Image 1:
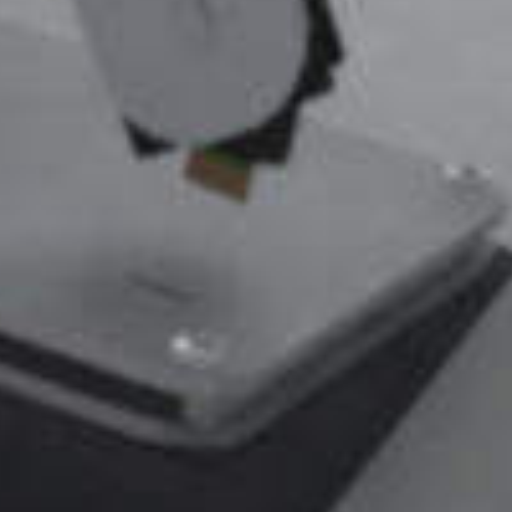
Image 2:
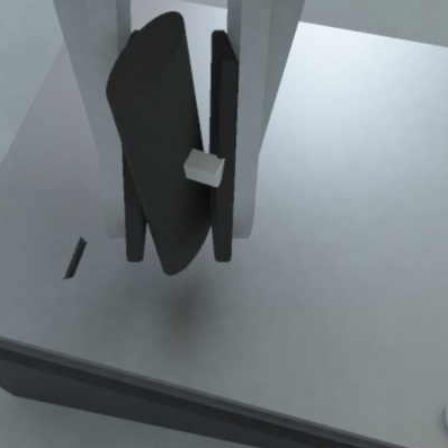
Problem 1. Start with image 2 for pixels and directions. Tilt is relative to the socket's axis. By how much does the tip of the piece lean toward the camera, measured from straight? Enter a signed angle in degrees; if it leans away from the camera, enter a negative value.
3°
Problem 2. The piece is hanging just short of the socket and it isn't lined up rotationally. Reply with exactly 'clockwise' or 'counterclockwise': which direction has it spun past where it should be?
clockwise
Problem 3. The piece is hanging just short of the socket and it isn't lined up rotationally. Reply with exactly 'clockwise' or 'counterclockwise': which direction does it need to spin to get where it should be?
counterclockwise
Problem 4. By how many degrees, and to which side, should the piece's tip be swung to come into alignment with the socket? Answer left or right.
6 degrees, left
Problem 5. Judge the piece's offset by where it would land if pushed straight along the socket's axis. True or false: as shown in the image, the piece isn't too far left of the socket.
True
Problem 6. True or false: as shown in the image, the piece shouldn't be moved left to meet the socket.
False
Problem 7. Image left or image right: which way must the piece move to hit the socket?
Image left
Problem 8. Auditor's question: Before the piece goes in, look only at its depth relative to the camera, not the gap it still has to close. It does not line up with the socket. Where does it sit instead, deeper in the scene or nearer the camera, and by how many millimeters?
Nearer the camera, 5.3 mm
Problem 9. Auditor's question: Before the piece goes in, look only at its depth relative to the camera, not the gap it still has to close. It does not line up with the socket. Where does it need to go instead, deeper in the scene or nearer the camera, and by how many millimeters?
Deeper in the scene, 5.3 mm
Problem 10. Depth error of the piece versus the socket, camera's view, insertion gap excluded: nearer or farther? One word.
nearer
